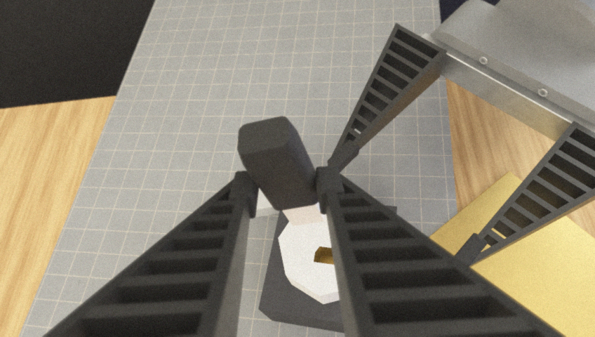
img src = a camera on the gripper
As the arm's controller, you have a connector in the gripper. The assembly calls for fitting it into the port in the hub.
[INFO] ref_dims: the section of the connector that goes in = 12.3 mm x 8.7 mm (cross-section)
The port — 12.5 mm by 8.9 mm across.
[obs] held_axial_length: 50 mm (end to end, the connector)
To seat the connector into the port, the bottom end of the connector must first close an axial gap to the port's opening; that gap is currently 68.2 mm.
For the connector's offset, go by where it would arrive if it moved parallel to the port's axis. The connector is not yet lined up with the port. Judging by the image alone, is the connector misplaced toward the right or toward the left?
Toward the left
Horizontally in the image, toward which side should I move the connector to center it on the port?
The right.
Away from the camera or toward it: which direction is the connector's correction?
Away from the camera.
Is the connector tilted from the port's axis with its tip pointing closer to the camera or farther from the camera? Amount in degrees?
6° closer
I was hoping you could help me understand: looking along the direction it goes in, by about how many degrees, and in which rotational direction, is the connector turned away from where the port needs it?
13° counterclockwise
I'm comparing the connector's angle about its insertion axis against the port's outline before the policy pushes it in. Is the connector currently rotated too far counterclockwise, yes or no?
Yes.
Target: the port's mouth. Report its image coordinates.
(326, 255)
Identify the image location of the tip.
(308, 213)
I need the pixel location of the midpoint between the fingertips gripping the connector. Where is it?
(287, 178)
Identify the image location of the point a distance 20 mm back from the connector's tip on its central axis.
(293, 187)
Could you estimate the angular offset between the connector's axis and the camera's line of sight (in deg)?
31
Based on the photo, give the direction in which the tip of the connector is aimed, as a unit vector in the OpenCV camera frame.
[0.28, 0.54, 0.79]
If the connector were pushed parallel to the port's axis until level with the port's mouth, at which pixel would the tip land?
(324, 265)
